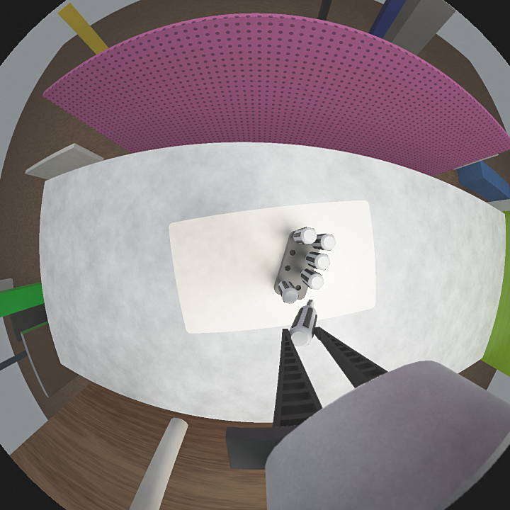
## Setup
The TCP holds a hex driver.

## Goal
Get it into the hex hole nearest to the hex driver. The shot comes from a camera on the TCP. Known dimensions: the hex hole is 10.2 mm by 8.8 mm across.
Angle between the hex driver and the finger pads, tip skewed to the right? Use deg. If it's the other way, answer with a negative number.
21
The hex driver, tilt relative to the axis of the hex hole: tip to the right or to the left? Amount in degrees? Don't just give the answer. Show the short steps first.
Tip at (310, 302)
50 mm back along its center line: (305, 319)
If it were straight, that would be at (323, 316)
The difference has a component of 16.5 px to the left
At about 0.95 px/mm, that's 16.5 / 0.95 = 17.4 mm
Its tail end leans asin(17.4 / 50) = 20° that way, so its tip points to the right
So: 20° right
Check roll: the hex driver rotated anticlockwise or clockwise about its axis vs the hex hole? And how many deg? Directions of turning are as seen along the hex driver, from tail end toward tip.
Can't tell exactly from this view: somewhere between 8° clockwise and 34° anticlockwise. I'd look again from closer, or from another side.
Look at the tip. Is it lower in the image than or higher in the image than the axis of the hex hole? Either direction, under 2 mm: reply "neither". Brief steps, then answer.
Tip at (310, 302), hex hole at (298, 287)
Gap along the axis ≈ 78.6 mm
Pushed straight in, it lands at (298, 288)
Its miss has a component of 0.4 px toward the bottom of the picture
Scale that way ≈ 0.6 px/mm
Offset = 0.4 / 0.6 = 0.7 mm
So: neither
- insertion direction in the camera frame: [0.02, -0.06, 1.00]
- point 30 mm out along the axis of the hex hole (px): (302, 292)
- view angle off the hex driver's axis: 21°
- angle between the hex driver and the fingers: 23°
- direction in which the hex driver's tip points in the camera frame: [0.37, -0.12, 0.92]
